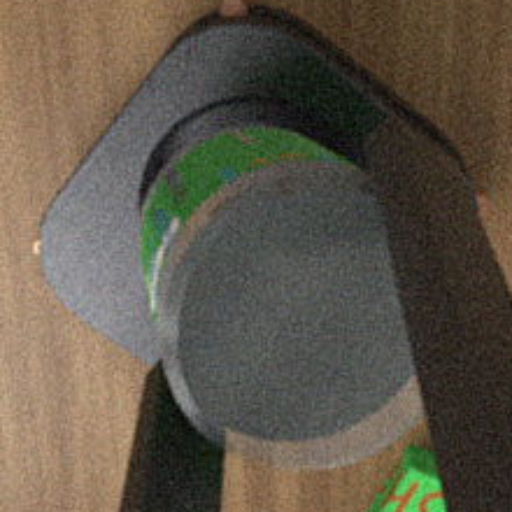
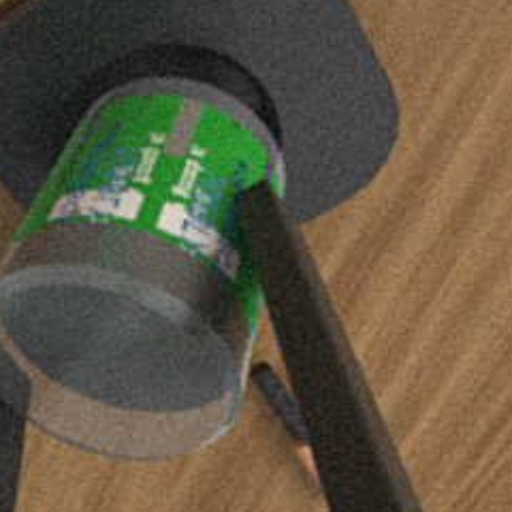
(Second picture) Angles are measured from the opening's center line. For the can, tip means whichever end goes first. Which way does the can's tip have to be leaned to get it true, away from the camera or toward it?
Away
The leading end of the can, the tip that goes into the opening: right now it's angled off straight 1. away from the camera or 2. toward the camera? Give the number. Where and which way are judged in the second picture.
2
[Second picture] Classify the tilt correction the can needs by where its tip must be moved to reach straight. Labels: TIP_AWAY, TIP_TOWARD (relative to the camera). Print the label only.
TIP_AWAY
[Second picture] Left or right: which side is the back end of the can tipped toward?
Left
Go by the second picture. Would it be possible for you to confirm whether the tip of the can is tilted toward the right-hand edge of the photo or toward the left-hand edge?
It is tilted toward the right-hand edge.
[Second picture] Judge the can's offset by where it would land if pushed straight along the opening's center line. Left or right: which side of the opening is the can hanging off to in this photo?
right
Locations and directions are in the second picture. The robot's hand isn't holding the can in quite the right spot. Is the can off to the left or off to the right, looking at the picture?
It's off to the right.
